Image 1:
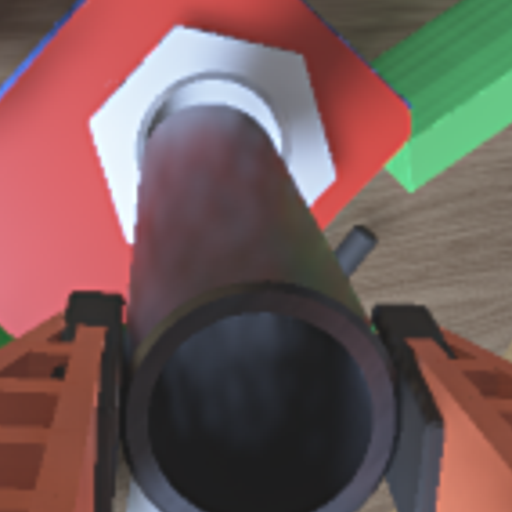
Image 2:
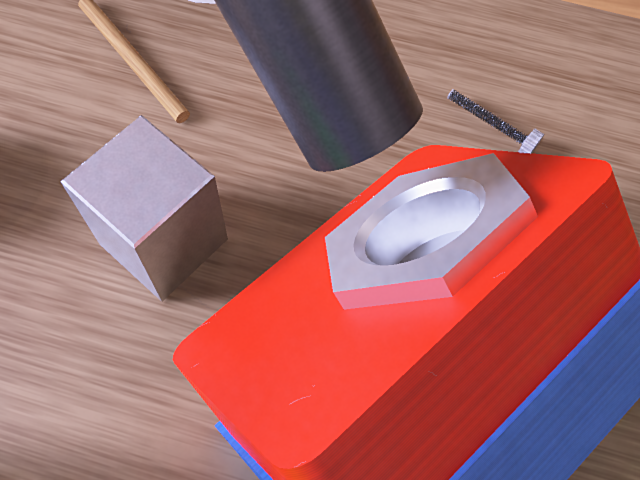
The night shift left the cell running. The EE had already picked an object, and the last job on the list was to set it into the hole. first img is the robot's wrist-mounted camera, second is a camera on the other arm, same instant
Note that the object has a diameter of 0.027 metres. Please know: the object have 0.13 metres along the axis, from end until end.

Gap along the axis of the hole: 24.0 mm
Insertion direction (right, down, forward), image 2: [0.47, 0.77, 0.42]
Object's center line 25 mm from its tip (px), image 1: (215, 200)
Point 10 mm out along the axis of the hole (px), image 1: (215, 158)
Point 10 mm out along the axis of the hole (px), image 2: (398, 183)

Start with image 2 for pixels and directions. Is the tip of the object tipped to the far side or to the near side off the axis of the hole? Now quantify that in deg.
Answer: 0.0 degrees
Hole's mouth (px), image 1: (213, 150)
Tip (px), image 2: (364, 134)
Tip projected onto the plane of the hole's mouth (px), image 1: (205, 153)

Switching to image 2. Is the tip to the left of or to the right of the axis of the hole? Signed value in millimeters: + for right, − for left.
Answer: -1.7

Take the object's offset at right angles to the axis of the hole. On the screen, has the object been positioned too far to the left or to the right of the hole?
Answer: It has been positioned too far to the left.
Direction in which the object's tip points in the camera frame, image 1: [0.02, -0.28, 0.96]
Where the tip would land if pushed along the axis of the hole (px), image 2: (410, 222)
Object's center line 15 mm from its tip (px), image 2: (332, 73)
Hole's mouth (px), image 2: (417, 219)
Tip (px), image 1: (209, 174)
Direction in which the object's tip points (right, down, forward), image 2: [0.47, 0.77, 0.42]
